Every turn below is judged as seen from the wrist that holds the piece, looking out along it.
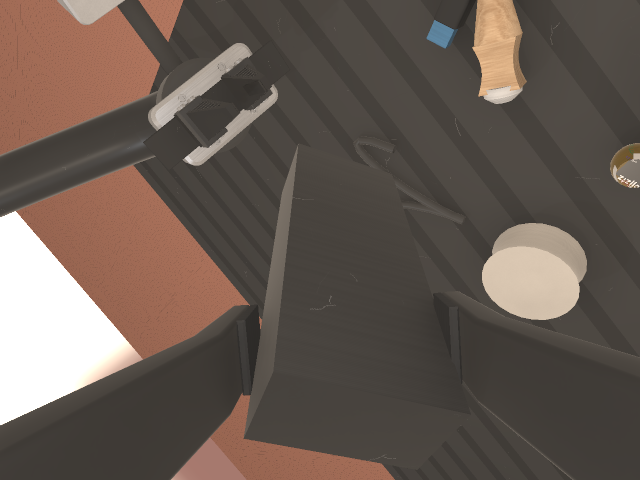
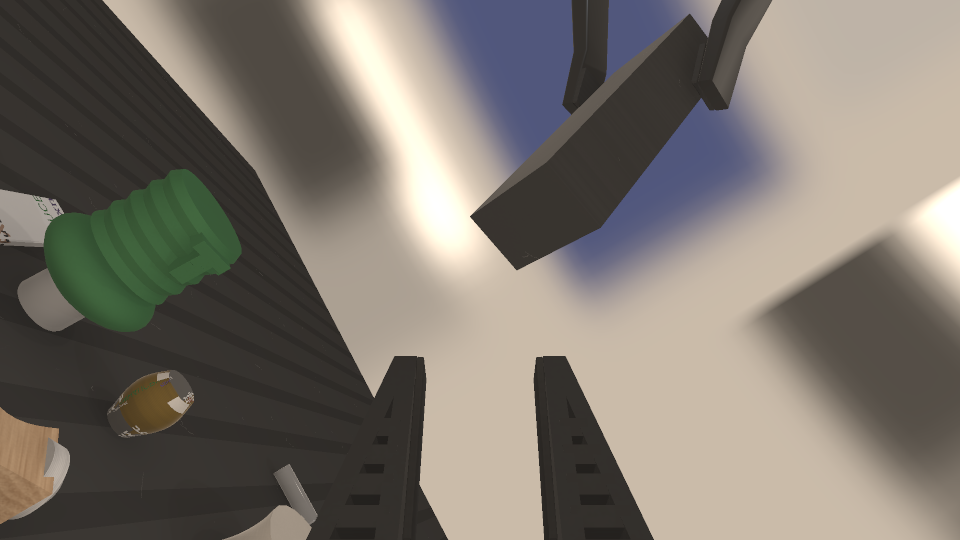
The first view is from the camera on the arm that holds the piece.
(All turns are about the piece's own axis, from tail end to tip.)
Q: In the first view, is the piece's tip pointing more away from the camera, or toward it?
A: Away
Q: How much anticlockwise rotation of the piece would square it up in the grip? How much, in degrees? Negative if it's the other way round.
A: 24
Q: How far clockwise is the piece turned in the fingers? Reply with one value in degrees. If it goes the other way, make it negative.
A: 24
